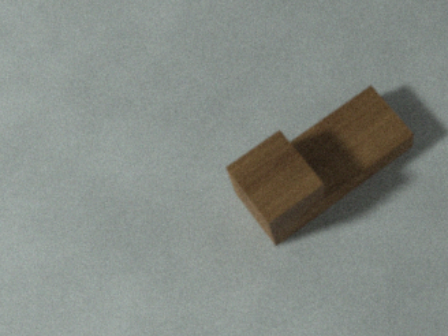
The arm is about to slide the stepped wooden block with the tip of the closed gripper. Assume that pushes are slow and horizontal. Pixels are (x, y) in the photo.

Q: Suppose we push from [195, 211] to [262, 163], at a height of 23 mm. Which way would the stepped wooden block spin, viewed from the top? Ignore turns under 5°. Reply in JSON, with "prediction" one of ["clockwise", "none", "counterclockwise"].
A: {"prediction": "clockwise"}
